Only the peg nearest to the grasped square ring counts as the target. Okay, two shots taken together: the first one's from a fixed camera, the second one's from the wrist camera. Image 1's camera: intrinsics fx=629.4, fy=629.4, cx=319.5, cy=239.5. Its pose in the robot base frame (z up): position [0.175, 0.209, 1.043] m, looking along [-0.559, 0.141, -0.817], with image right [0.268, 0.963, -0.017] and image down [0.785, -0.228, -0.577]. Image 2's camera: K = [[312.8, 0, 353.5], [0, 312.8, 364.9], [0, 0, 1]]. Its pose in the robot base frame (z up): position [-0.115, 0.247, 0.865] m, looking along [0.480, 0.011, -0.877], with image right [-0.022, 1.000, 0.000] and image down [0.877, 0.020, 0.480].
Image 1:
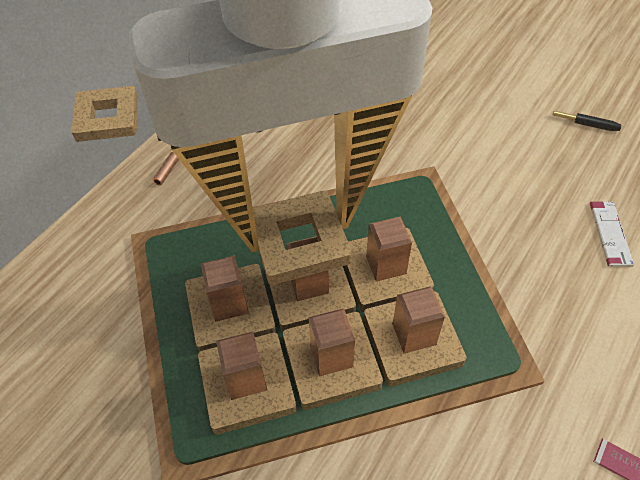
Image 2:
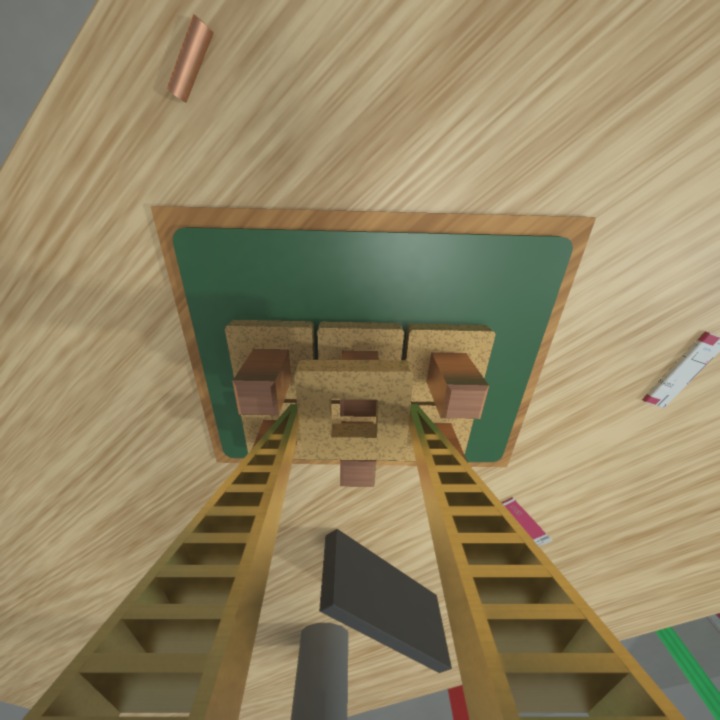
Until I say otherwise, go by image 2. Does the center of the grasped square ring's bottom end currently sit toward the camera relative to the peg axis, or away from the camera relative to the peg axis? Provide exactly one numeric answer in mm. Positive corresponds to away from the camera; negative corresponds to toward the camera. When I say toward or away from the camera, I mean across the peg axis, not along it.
-3.4
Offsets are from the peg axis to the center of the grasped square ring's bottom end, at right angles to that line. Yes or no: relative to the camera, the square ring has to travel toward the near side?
No
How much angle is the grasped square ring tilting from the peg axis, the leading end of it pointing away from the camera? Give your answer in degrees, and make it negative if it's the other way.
0.0
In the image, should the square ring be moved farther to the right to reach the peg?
Yes
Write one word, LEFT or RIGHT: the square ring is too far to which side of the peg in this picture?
LEFT
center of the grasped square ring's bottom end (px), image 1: (299, 241)
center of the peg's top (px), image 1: (307, 251)
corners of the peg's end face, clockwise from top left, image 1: (290, 243), (316, 237), (324, 259), (297, 265)
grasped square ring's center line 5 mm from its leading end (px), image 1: (299, 236)
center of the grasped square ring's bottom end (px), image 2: (354, 405)
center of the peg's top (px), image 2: (360, 402)
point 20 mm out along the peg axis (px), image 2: (361, 430)
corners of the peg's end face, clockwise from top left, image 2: (344, 388), (378, 389), (376, 416), (343, 415)
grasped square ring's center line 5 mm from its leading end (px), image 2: (354, 412)
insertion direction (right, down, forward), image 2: [0.00, -0.48, 0.88]
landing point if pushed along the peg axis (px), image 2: (354, 397)
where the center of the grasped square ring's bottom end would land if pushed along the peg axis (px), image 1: (300, 248)
